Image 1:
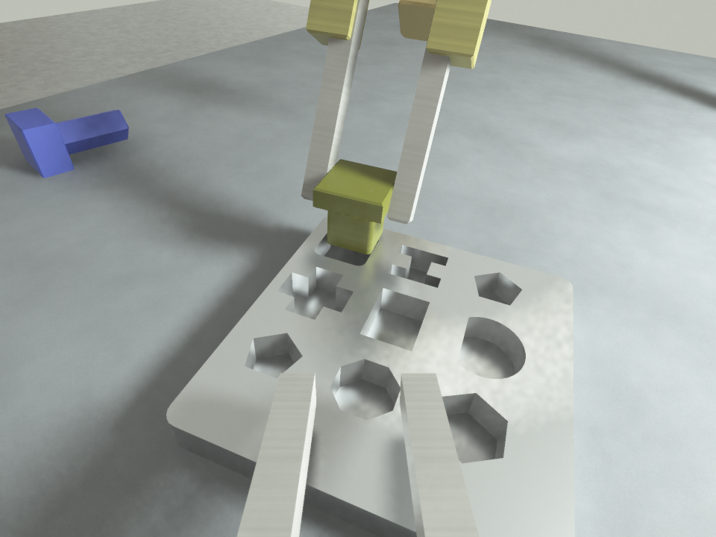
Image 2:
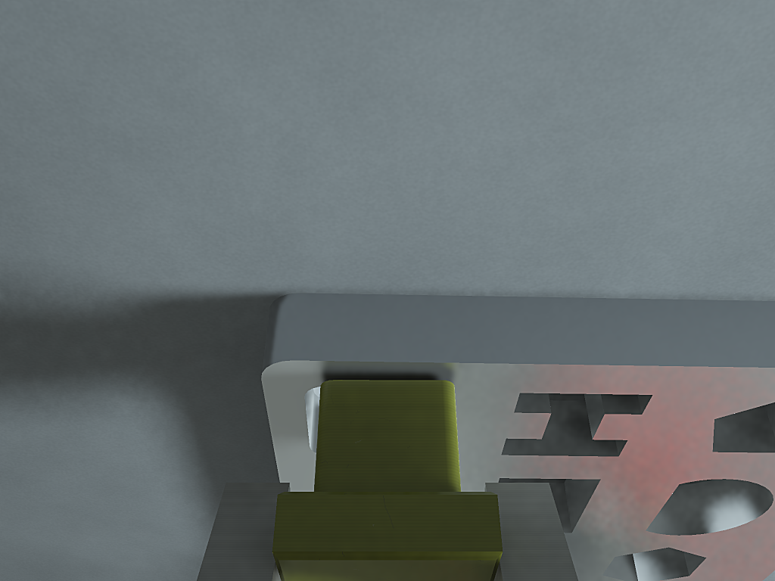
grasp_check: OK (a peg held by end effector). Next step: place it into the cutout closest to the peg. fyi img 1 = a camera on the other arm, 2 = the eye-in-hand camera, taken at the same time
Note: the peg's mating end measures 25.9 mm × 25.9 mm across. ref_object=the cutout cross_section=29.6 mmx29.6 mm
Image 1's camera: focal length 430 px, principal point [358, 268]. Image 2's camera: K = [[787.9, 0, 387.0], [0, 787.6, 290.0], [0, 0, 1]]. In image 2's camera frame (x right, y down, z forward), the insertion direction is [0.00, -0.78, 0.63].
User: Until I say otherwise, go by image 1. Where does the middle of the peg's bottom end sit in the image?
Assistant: [355, 236]
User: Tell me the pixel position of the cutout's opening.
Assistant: [347, 244]
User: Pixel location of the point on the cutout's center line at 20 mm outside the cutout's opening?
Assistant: [349, 214]
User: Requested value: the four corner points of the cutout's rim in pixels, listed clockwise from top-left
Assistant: [333, 224], [380, 237], [362, 267], [311, 252]
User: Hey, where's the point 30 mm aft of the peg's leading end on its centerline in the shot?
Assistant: [358, 190]
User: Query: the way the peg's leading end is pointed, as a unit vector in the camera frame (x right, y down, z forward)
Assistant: [-0.06, 0.76, 0.65]
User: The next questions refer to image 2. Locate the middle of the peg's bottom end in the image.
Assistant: [387, 414]
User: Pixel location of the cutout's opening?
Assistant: [377, 424]
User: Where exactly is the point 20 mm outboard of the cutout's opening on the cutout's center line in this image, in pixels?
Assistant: [376, 514]
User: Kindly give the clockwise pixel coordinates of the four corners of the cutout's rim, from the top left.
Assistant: [303, 386], [453, 388], [441, 457], [310, 455]
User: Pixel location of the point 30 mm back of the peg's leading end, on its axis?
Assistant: [387, 560]
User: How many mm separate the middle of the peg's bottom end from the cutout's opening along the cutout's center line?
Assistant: 1.7 mm
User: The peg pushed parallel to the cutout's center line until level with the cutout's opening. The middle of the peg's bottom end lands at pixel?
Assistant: [387, 406]
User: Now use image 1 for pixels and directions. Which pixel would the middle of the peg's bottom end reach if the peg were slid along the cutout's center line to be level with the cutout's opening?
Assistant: [355, 238]
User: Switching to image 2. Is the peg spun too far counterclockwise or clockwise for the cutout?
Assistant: Counterclockwise
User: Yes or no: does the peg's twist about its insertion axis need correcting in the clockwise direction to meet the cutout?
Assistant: Yes
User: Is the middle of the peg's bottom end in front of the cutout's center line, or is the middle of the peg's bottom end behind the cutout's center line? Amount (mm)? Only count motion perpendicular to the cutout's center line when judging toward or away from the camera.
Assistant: In front, 7.1 mm
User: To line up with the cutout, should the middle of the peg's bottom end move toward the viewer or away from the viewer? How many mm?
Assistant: Away, 7.1 mm
